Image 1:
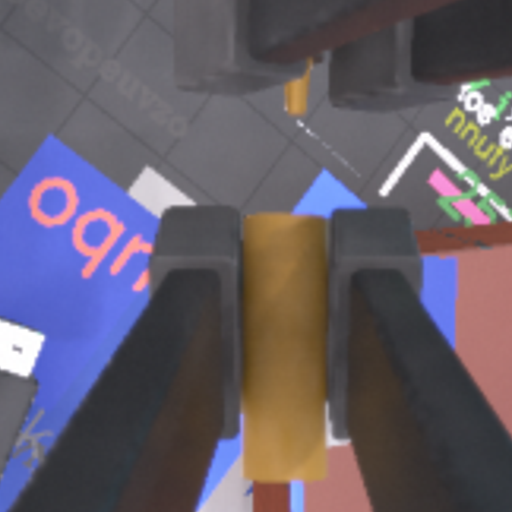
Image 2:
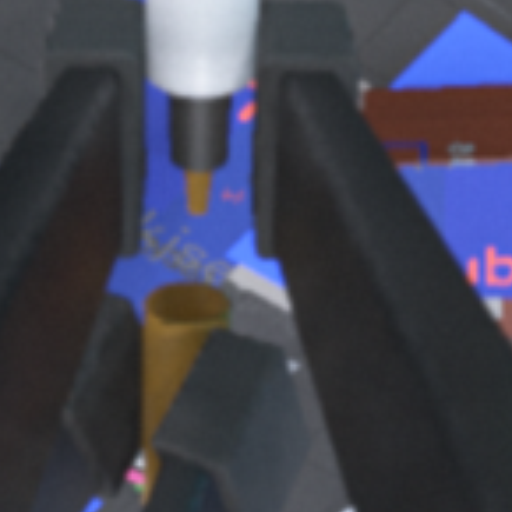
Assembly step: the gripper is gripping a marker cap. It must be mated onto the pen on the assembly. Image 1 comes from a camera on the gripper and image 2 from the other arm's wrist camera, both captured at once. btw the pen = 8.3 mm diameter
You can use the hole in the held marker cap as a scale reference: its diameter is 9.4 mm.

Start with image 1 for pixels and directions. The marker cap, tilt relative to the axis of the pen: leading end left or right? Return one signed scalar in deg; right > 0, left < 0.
0
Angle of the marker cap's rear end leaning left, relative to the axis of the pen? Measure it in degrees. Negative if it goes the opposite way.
0
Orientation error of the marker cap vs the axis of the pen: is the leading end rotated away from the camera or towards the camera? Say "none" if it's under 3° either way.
none
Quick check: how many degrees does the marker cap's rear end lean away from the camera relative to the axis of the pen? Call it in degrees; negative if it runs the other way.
0
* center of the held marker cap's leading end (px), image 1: (285, 216)
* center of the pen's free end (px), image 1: (296, 113)
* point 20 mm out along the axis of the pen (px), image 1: (296, 259)
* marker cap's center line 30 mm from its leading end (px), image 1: (284, 434)
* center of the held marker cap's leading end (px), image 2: (187, 302)
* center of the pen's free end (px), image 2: (197, 211)
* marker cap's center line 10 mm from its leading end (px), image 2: (186, 364)
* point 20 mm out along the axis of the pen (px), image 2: (195, 342)
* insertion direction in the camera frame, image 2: [0.03, -0.91, -0.41]
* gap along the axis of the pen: 14 mm
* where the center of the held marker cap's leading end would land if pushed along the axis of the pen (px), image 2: (188, 208)
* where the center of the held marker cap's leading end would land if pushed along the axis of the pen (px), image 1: (285, 113)
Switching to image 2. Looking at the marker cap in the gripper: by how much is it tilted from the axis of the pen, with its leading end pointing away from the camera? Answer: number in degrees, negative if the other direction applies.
0
